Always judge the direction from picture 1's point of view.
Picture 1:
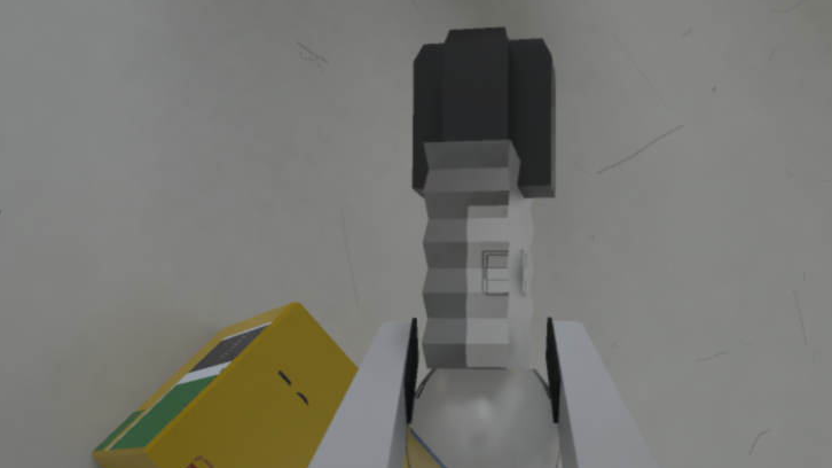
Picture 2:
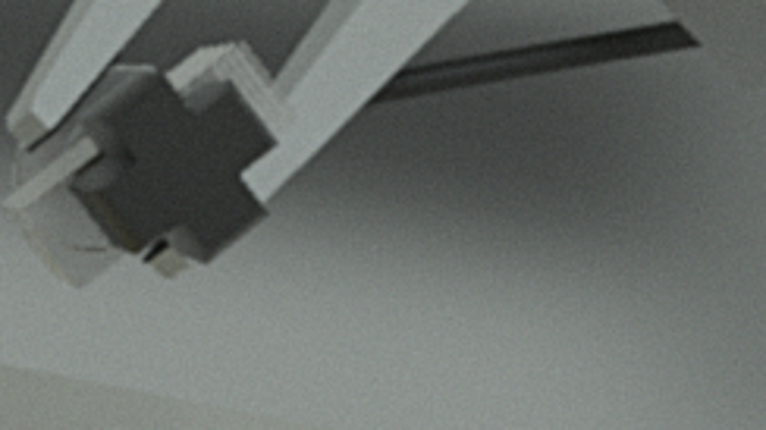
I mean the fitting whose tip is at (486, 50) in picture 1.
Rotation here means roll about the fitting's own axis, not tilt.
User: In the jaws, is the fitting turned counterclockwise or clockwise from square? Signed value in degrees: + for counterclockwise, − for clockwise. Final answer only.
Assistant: 9
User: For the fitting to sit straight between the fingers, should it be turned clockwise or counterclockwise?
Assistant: Clockwise
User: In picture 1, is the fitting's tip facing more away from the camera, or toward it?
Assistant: Away
